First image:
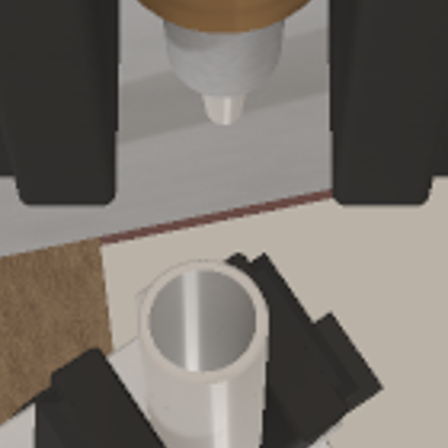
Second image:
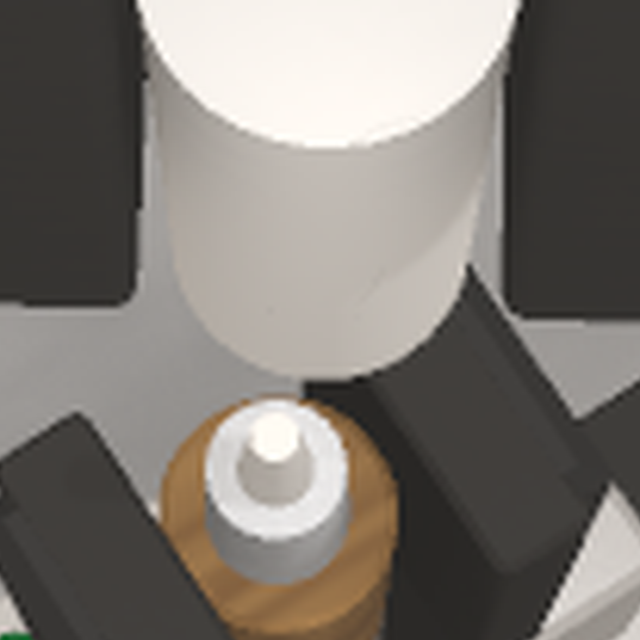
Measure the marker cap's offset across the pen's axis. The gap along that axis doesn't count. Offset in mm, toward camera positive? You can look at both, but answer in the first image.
0.8 mm
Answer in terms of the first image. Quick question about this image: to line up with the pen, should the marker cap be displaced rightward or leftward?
It should be displaced rightward.
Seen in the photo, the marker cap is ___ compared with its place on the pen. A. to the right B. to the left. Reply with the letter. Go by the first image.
B
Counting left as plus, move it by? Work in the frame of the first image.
-2.0 mm
